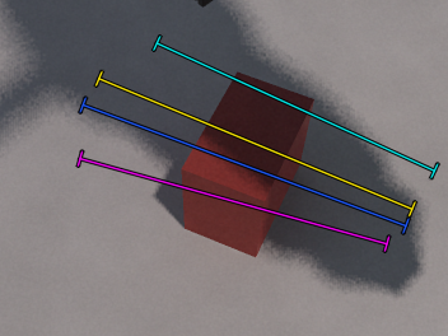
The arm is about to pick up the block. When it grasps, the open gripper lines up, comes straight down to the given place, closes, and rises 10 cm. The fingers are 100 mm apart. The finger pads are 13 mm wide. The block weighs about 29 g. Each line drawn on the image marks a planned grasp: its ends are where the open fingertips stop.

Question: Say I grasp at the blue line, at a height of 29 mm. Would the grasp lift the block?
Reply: Yes
